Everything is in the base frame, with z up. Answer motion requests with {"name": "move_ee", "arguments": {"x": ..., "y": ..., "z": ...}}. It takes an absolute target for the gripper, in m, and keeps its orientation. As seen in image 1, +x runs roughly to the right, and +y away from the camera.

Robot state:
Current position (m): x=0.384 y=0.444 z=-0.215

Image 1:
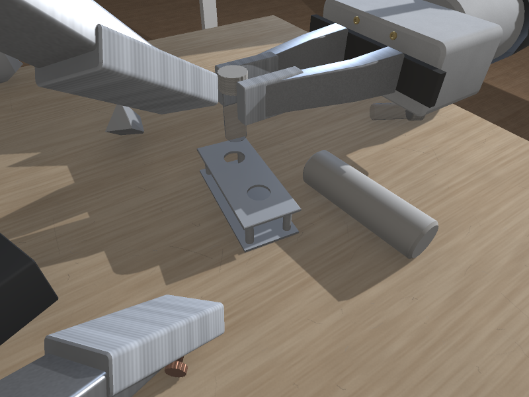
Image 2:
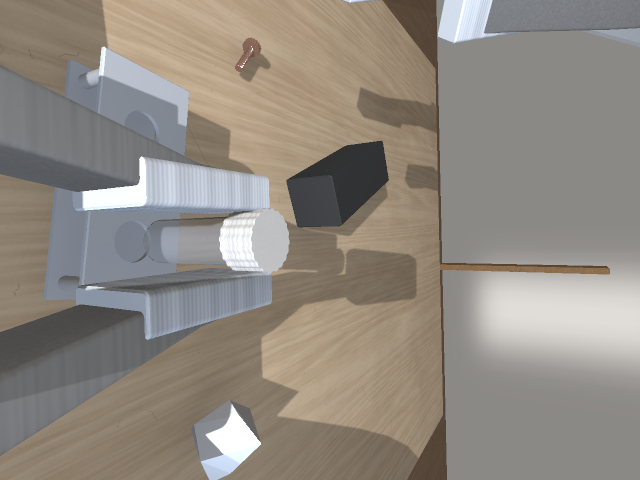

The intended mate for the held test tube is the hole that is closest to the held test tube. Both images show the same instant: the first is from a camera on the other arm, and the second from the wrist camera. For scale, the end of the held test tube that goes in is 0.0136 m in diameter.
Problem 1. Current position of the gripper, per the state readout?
x=0.384 y=0.444 z=-0.215

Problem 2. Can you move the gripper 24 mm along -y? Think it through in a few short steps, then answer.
Now at x=0.384 y=0.444 z=-0.215
Move by x=0.000 y=-0.024 z=0.000
x: 0.384 + 0.000 = 0.384
y: 0.444 - 0.024 = 0.420
z: -0.215 + 0.000 = -0.215
Answer: {"name": "move_ee", "arguments": {"x": 0.384, "y": 0.420, "z": -0.215}}

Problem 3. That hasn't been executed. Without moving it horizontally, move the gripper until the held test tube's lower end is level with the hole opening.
{"name": "move_ee", "arguments": {"x": 0.384, "y": 0.444, "z": -0.231}}
